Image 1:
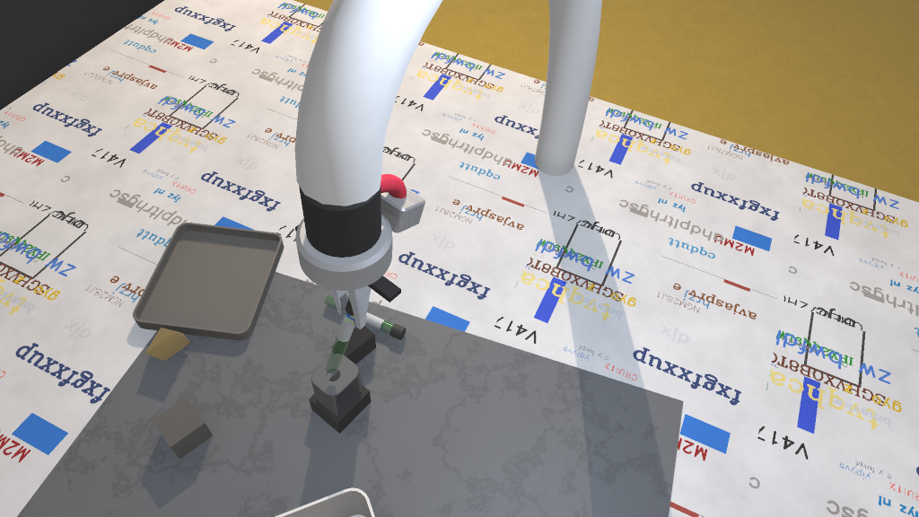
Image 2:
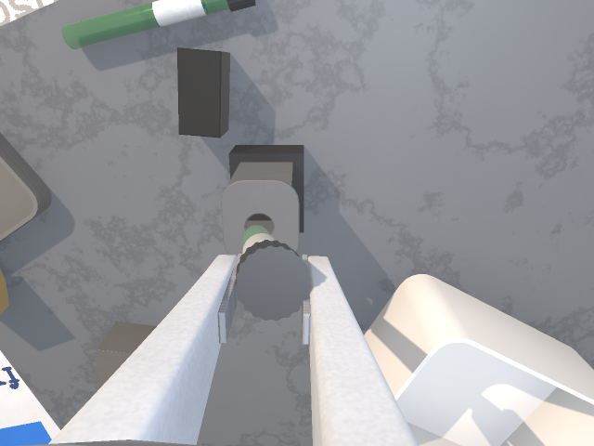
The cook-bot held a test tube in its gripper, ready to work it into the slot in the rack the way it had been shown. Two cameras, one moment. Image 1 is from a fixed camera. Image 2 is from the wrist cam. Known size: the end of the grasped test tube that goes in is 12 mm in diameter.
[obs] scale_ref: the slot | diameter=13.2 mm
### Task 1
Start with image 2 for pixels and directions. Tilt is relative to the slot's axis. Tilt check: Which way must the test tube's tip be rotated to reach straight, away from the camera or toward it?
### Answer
The tip must be rotated 19° toward the camera.

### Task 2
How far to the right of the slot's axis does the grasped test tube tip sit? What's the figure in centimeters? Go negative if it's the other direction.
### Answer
-0.02
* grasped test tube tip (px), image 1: [331, 369]
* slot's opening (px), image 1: [333, 374]
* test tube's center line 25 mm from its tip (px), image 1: [337, 353]
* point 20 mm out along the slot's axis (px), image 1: [330, 365]
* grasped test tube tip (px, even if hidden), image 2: [256, 238]
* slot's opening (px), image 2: [259, 227]
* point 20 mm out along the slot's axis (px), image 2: [255, 245]
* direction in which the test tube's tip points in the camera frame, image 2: [-0.13, -0.05, 0.99]
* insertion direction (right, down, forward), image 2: [0.00, -0.36, 0.93]
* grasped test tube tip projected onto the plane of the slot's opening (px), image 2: [258, 228]
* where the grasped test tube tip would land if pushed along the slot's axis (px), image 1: [332, 375]
